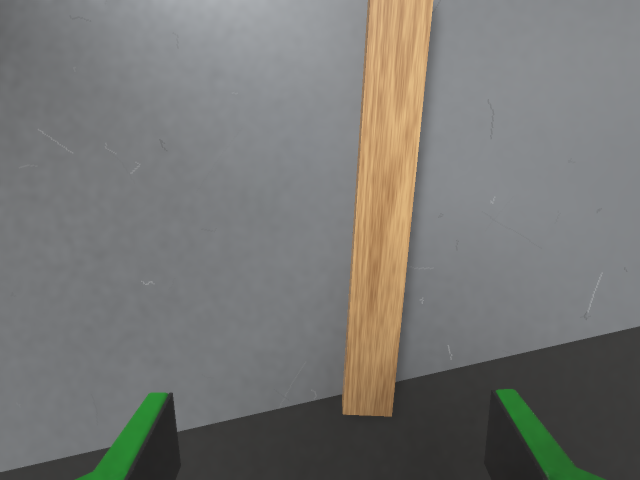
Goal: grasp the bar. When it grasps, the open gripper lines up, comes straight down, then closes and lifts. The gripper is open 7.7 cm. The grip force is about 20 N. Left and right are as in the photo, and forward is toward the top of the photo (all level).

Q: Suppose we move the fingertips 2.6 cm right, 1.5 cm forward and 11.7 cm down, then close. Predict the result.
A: It's held firmly, and lifts cleanly.
